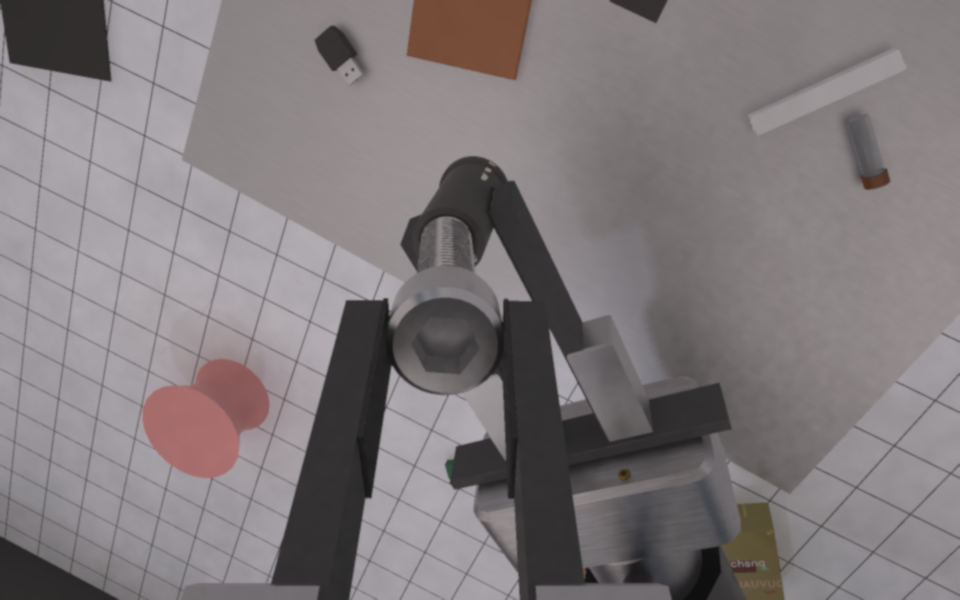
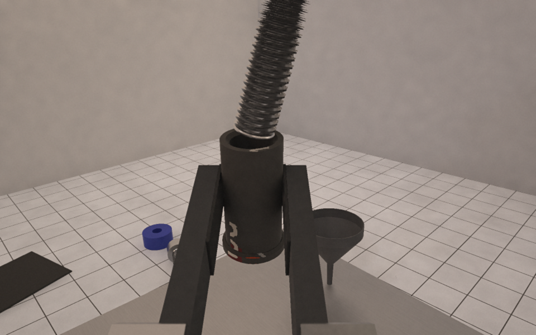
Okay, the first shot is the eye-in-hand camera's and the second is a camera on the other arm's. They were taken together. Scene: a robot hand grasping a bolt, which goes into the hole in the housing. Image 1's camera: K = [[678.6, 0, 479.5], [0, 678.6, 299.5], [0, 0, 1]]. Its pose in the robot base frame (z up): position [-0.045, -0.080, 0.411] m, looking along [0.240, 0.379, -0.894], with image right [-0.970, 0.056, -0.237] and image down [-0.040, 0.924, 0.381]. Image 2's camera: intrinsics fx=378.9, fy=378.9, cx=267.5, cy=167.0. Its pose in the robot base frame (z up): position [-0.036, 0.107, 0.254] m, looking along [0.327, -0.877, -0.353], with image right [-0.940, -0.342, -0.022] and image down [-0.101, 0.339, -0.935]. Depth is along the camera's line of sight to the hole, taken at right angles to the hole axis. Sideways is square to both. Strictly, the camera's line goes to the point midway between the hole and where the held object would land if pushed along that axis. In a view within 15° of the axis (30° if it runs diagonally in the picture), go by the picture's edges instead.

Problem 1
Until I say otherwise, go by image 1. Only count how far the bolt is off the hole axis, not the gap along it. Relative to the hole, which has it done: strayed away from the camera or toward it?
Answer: toward
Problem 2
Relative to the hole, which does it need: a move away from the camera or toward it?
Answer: away
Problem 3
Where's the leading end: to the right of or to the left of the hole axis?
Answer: left
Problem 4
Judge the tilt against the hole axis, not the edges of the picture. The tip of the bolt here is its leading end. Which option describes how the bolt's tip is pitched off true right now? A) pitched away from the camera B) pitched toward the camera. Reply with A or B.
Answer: A
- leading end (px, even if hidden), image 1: [446, 240]
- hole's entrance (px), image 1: [447, 242]
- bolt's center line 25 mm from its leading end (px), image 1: [446, 265]
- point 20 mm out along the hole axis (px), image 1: [433, 270]
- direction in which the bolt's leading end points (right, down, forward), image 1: [-0.04, -0.37, 0.93]
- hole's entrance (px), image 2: [251, 138]
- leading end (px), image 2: [253, 131]
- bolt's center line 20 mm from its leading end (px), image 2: [266, 78]
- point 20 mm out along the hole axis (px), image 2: [250, 84]
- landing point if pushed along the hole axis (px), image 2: [253, 136]
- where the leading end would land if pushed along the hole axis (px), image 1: [447, 237]
